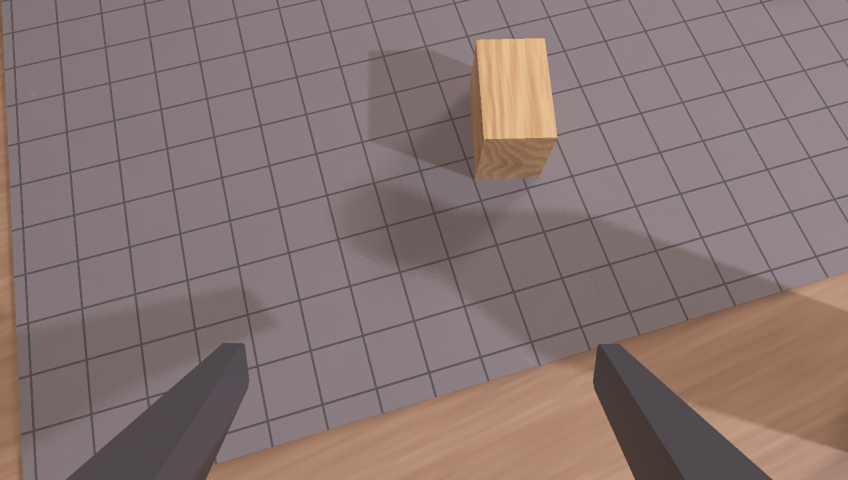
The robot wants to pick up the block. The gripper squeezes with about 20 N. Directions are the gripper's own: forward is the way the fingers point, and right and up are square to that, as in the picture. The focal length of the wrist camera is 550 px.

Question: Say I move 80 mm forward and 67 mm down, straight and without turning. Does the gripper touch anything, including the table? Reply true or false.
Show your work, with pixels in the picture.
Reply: Path of the gripper's tip: (421, 362) to (421, 390)
Height above the table: 92 mm to -12 mm
After 90 mm, a finger hits the table at (298, 398).
Answer: true
